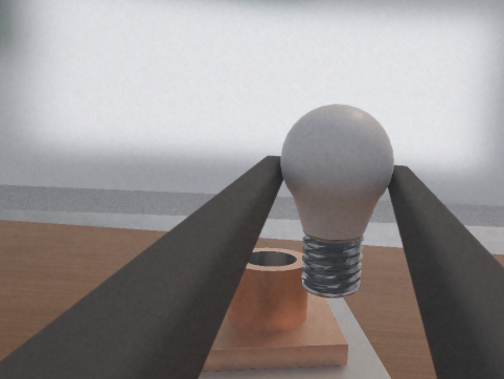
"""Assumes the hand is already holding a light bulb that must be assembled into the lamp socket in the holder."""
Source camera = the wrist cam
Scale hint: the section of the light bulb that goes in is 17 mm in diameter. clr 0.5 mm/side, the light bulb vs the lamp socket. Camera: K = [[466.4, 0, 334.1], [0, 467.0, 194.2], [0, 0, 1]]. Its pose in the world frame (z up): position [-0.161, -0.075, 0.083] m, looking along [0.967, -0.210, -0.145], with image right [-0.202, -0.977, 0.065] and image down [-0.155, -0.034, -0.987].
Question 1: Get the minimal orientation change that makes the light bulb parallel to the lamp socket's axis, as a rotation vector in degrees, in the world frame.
[2, 7, 0]

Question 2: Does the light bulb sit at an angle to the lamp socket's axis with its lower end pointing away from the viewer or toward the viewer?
away

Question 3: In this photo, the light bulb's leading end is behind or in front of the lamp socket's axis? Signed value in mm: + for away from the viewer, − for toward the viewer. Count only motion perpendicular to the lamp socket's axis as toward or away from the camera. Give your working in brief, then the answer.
Lower end at (330, 285), lamp socket at (270, 258)
Gap along the axis ≈ 1.1 mm
Pushed straight in, it lands at (330, 289)
Its miss has a component of 27.7 px toward the viewer
Scale that way ≈ 1.01 px/mm
Offset = 27.7 / 1.01 = 27.4 mm
Answer: -27.4

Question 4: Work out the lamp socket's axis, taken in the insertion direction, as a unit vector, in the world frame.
[0.00, 0.00, -1.00]

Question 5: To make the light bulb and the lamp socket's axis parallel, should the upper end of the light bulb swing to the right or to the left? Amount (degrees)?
1° right

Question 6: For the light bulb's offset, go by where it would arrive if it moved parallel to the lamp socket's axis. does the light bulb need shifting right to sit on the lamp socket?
no
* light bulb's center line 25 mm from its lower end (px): (335, 200)
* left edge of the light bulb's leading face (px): (303, 284)
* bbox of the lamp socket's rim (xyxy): [243, 251, 296, 266]
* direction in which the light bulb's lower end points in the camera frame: [-0.05, 0.96, 0.27]
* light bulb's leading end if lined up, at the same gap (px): (270, 255)
